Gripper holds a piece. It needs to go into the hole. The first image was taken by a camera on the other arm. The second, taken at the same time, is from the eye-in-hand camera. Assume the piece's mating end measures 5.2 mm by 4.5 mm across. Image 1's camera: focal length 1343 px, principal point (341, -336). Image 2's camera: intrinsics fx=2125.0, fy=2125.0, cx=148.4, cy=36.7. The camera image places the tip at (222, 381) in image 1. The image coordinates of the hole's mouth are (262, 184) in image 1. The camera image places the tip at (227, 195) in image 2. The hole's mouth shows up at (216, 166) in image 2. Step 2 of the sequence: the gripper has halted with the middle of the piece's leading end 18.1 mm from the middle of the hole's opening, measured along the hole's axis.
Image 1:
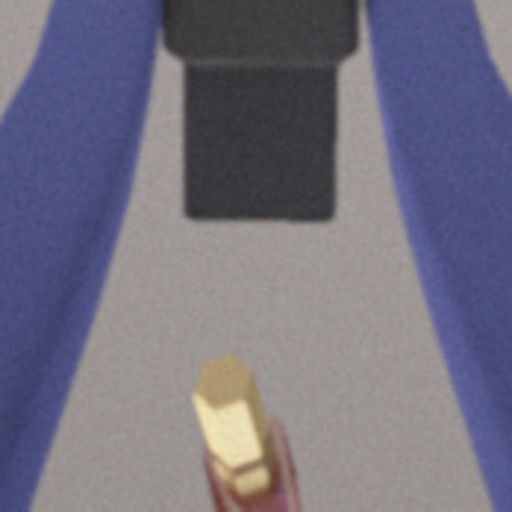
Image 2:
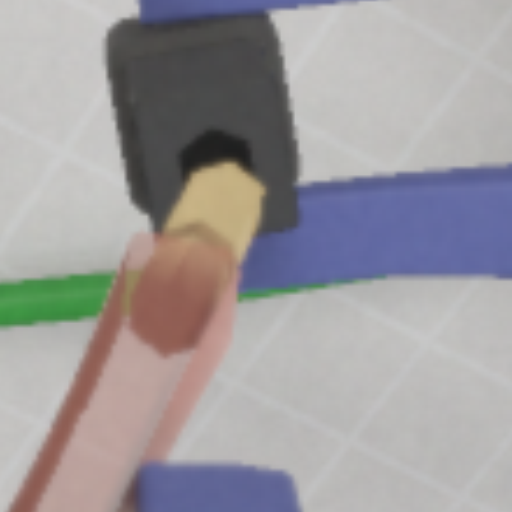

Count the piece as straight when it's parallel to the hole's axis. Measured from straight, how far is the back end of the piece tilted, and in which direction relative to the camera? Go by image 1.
19°, away from the camera
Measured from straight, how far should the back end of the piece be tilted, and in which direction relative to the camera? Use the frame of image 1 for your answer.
19°, toward the camera
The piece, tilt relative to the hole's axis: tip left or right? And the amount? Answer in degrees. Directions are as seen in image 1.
10 degrees left
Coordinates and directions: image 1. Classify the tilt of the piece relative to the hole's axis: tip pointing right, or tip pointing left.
left
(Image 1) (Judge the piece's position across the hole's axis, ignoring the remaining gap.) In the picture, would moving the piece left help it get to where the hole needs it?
No
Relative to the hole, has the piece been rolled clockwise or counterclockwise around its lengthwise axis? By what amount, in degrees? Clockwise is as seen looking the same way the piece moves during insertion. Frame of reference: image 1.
16 degrees clockwise
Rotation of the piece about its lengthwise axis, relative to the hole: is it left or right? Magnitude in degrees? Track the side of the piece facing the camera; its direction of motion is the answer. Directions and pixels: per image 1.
16 degrees right
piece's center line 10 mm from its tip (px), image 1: (244, 449)
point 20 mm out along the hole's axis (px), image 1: (260, 403)
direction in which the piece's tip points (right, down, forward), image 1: [-0.14, -0.85, -0.50]
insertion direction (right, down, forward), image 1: [0.02, -0.98, -0.19]
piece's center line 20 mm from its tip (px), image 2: (146, 363)
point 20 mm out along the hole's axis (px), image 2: (238, 250)
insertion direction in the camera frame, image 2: [-0.04, -0.21, 0.98]
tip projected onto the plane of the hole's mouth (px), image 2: (208, 125)
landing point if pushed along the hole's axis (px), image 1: (223, 183)
